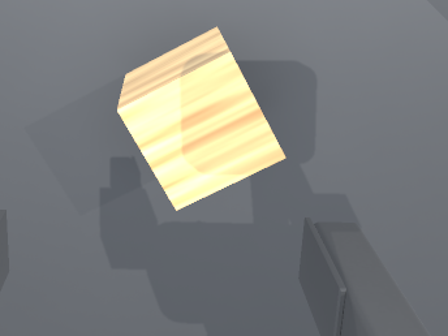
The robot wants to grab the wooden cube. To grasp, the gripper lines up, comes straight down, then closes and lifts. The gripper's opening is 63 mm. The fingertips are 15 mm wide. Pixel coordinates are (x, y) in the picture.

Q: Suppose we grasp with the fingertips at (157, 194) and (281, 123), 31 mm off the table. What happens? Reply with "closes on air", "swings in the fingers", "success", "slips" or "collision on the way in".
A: success
